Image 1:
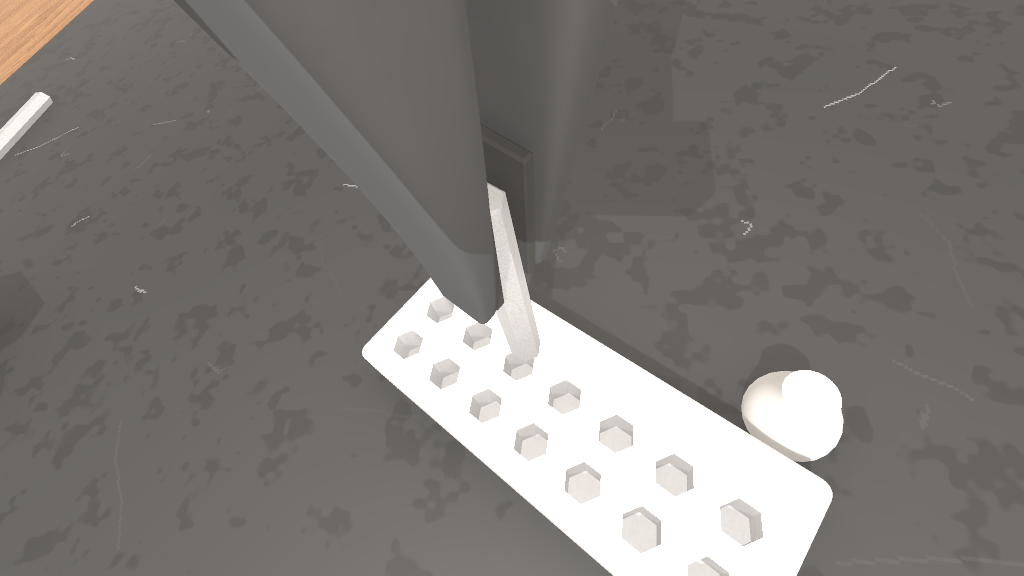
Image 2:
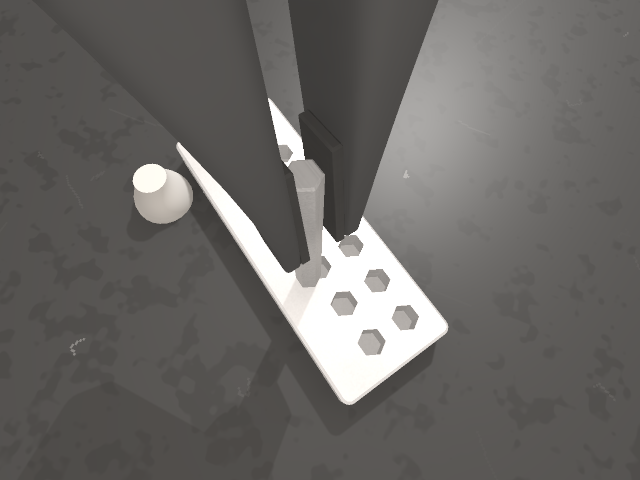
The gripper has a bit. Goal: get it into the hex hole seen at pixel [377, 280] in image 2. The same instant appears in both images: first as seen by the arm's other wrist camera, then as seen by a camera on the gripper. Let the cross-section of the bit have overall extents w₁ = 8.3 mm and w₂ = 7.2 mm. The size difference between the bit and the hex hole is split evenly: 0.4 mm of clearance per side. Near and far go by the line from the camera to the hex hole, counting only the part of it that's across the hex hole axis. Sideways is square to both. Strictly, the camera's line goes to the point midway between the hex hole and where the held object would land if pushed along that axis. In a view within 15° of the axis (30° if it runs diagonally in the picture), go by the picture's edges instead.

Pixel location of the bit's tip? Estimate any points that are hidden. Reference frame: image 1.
(526, 348)

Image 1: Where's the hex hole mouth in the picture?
(444, 373)

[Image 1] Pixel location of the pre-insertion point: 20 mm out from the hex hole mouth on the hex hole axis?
(420, 341)

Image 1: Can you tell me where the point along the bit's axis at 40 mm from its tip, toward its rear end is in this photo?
(502, 272)

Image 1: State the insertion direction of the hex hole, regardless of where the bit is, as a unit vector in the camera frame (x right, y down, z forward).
[0.17, 0.54, 0.82]

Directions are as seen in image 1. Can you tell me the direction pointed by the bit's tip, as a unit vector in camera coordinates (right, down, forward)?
[0.15, 0.50, 0.85]

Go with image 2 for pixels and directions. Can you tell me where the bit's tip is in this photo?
(308, 277)

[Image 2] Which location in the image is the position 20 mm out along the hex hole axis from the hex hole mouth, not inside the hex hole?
(388, 262)

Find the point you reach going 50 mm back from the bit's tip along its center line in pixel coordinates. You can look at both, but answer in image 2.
(304, 205)

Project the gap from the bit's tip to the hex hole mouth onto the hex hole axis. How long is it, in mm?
0 mm

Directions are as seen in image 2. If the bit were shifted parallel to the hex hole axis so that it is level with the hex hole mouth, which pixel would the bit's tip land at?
(308, 277)

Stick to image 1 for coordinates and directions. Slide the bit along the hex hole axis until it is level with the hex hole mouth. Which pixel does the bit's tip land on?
(526, 348)

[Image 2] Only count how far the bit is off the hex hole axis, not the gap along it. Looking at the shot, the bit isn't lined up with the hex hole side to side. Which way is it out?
Left

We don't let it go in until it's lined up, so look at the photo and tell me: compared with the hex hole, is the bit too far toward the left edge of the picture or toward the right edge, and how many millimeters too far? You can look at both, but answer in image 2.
Toward the left edge, 23 mm

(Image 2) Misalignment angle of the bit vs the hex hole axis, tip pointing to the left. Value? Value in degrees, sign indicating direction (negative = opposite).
-1.3

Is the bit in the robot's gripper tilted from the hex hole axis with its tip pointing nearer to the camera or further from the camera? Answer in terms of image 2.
Nearer
